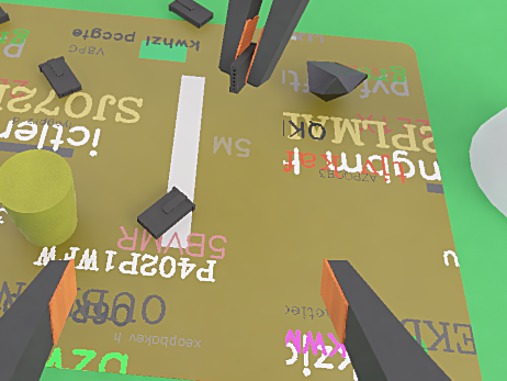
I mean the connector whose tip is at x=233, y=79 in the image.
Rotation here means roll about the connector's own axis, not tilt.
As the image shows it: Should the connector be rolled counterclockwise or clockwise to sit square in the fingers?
clockwise

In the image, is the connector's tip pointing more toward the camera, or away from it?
toward
